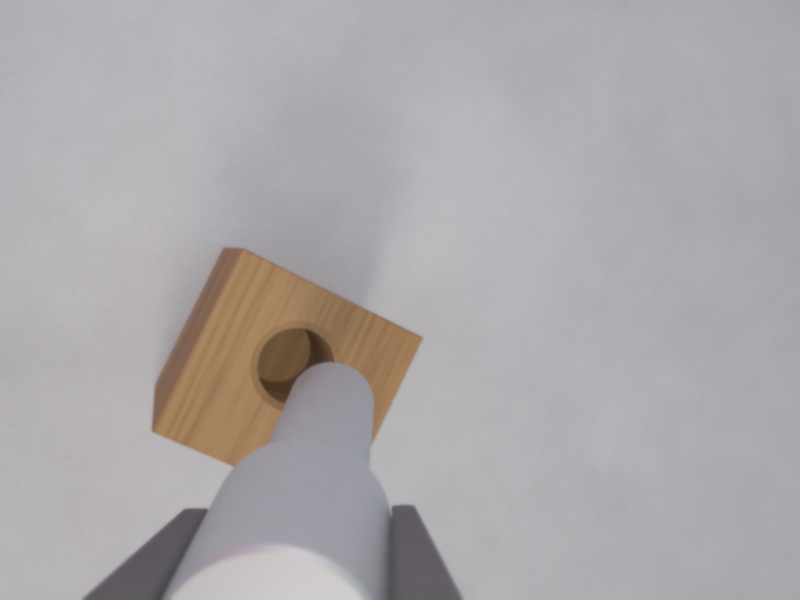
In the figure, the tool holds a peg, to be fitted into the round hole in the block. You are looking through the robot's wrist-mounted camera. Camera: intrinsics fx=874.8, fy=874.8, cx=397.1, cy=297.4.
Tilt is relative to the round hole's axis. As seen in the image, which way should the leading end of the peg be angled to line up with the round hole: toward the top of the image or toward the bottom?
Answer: bottom
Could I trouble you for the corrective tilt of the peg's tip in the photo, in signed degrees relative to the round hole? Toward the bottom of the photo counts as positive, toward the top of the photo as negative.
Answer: +6°
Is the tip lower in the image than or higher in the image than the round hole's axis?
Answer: lower
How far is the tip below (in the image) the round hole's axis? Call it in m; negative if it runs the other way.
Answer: 0.004
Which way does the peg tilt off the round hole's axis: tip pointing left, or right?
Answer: right
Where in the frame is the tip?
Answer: x=331, y=403
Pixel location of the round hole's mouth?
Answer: x=297, y=367
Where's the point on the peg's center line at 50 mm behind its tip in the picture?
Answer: x=300, y=532
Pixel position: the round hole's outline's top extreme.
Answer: x=297, y=328
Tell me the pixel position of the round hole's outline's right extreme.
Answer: x=336, y=366
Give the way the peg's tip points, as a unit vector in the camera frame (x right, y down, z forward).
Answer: [-0.01, -0.16, 0.99]
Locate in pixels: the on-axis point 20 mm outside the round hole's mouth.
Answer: x=316, y=384
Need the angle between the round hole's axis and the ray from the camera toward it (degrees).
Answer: 12°
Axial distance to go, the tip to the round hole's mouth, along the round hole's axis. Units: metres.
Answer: Hard to tell when looking along the axis: roughly 0.005 to 0.022 m. A look from the side would settle it.
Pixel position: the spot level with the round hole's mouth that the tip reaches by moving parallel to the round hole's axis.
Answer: x=315, y=387
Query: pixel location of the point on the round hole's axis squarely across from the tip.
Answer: x=312, y=380
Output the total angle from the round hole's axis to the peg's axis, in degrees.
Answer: 16°
